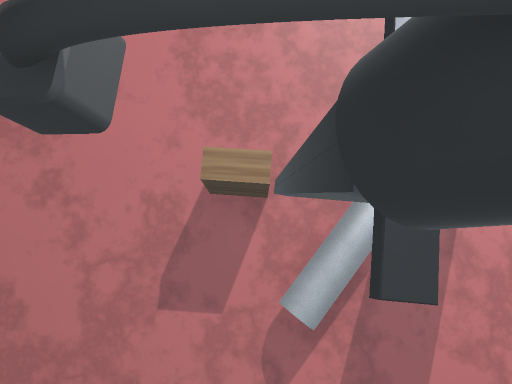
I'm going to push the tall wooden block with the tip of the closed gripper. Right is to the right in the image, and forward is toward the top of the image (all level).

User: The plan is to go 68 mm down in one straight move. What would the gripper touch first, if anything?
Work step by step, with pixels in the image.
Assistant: Path of the gripper's tip: (280, 188) to (275, 204)
Height above the table: 164 mm to 96 mm
Nothing is in the way.
Answer: Nothing
